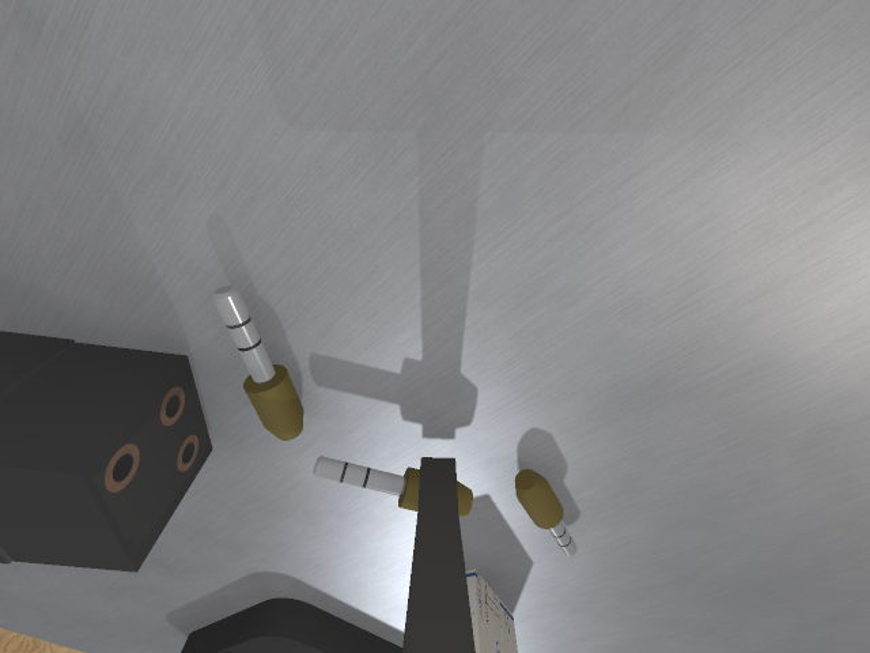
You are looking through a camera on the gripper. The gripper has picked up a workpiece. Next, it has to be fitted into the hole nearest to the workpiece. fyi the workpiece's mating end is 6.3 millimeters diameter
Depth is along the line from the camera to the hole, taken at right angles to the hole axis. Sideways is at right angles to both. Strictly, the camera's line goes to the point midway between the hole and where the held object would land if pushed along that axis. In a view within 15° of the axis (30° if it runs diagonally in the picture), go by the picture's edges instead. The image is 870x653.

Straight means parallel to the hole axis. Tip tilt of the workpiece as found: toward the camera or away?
As found, the tip is tilted 8° toward the camera.

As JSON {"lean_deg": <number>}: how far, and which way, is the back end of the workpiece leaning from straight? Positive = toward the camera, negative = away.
{"lean_deg": -8}

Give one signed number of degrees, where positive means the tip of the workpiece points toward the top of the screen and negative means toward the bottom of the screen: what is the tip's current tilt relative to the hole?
7

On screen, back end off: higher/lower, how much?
Lower, 7°

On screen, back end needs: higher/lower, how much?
Higher, 7°
